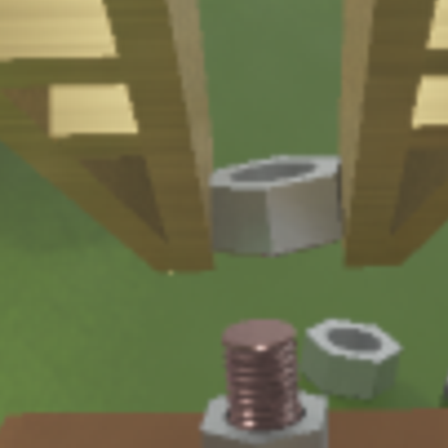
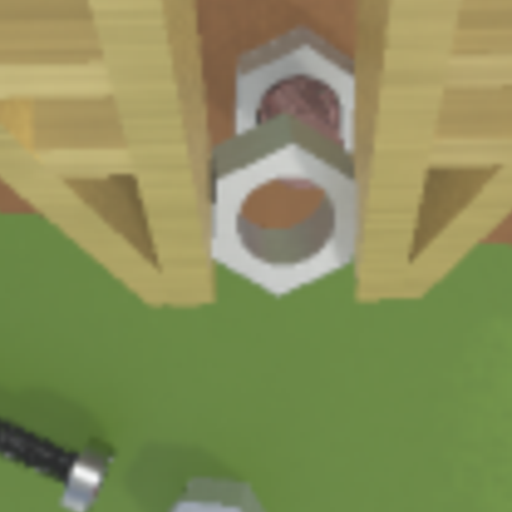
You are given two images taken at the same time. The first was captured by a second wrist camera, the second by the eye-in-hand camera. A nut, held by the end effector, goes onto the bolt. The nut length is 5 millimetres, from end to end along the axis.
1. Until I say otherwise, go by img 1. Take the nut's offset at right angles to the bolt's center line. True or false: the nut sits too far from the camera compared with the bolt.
False
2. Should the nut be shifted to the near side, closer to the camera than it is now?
No
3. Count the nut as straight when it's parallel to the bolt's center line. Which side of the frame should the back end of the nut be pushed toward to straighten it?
Right
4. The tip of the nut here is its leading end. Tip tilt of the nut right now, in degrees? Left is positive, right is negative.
-4°
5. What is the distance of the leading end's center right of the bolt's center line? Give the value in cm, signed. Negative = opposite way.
0.23
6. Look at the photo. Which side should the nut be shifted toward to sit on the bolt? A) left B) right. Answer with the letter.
A
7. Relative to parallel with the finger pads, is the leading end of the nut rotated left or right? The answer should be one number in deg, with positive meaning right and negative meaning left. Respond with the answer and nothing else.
6
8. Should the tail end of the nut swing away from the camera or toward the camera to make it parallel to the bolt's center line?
toward
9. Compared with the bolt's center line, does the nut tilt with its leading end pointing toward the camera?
yes
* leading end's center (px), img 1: (282, 238)
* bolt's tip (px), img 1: (258, 332)
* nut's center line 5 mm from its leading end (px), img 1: (273, 173)
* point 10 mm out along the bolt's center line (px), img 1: (249, 209)
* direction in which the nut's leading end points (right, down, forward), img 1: [0.12, 0.91, 0.39]
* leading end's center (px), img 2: (277, 185)
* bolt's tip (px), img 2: (305, 153)
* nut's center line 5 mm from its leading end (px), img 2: (286, 221)
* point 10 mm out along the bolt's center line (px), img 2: (313, 208)
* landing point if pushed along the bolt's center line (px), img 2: (273, 143)
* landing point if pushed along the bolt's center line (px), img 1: (288, 334)
